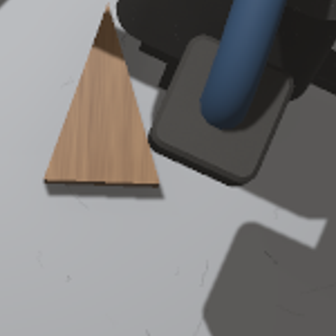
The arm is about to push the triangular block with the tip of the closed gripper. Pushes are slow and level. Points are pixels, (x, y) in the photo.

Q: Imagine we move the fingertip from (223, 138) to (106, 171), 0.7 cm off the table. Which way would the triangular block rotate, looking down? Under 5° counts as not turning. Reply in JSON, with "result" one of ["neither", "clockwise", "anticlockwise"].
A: {"result": "clockwise"}
